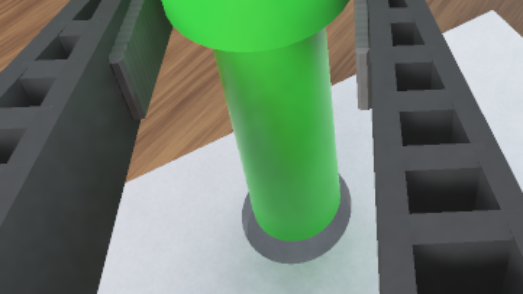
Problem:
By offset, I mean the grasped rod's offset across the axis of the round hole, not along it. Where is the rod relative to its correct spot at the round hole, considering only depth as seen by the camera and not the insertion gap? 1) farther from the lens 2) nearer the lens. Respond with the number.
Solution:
1
